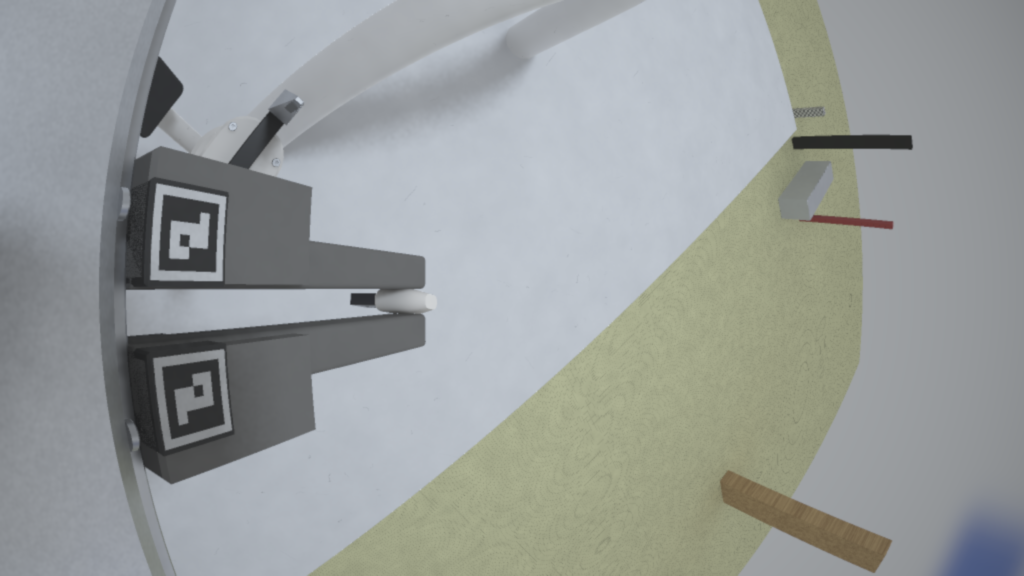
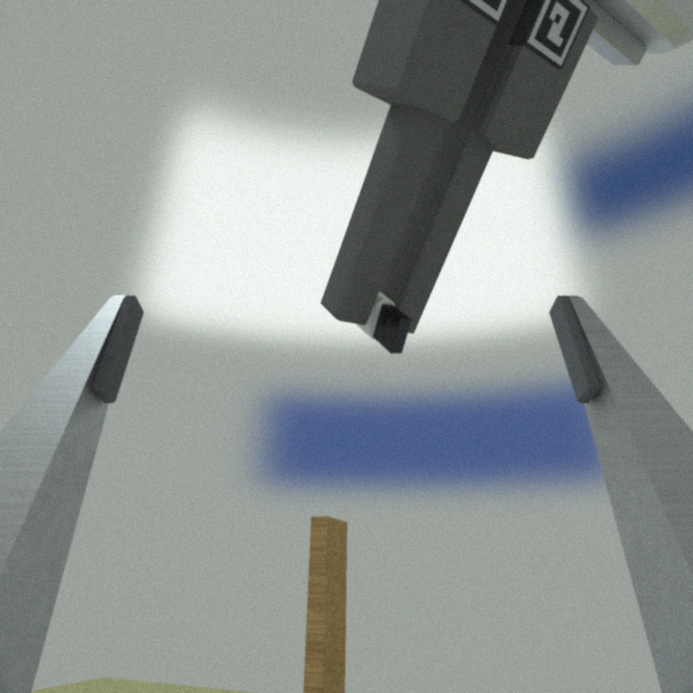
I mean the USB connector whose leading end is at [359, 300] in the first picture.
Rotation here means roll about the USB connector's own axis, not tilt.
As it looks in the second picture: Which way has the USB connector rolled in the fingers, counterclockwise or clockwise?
Counterclockwise
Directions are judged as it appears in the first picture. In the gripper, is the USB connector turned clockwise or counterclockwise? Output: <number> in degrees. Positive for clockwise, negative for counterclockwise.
7.7
